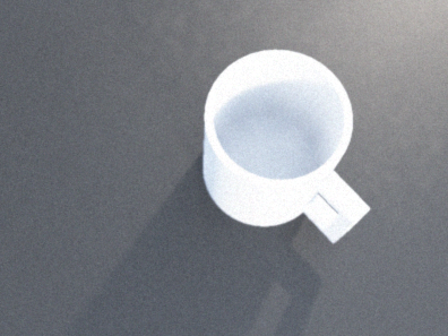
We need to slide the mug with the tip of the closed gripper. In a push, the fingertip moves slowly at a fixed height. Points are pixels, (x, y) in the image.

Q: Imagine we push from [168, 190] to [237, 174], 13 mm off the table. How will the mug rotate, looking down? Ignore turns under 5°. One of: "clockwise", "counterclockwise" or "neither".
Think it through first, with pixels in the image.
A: In the image, it goes mostly right.
The center of mass is at [275, 156]. Projected to the push's height, it's at [271, 168].
The push's line passes through the center of mass.
Pushing right, through the center of mass, slides it with almost no turn.
Answer: neither
